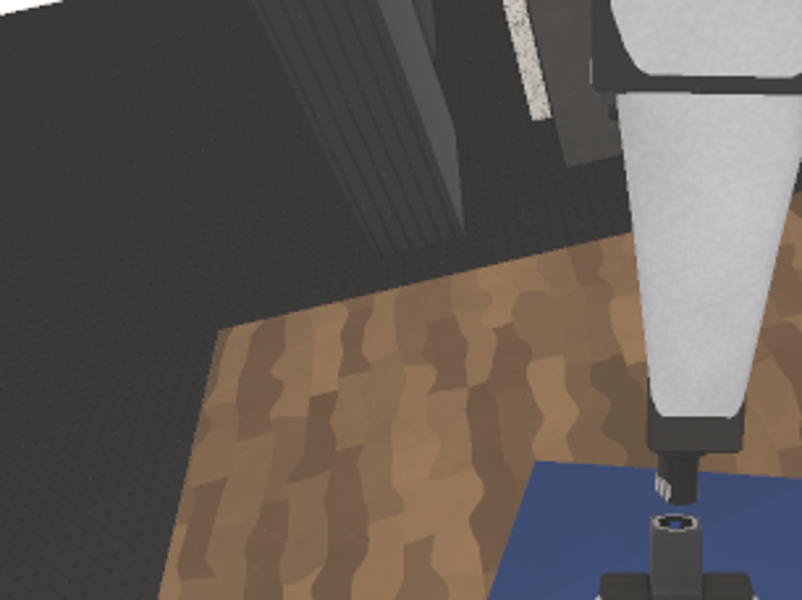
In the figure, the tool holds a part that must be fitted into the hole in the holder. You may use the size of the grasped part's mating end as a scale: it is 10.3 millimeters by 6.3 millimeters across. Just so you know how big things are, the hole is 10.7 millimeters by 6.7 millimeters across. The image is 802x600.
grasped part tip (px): (676, 496)
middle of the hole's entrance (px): (675, 522)
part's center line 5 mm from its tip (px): (677, 472)
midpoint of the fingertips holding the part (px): (690, 424)
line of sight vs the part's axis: 68°
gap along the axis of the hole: 5.3 mm
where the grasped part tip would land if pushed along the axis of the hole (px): (676, 522)

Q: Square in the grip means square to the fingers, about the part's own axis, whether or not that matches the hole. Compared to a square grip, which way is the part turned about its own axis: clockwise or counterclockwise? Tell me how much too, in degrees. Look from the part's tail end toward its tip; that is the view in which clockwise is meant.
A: counterclockwise, 22°

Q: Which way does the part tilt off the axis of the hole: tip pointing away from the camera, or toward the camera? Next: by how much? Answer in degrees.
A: away, 11°

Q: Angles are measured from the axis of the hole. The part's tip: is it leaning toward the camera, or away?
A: away

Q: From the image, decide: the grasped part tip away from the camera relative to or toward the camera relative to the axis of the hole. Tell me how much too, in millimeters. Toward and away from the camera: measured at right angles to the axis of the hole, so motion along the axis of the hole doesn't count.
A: 0.0 mm

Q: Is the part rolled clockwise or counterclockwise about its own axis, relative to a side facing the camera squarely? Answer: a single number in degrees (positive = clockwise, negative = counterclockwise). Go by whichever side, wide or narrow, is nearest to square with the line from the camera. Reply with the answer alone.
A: -24

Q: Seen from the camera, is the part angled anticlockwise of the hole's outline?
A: Yes

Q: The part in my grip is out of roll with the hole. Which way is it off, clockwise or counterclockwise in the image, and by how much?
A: Counterclockwise, by 22°.
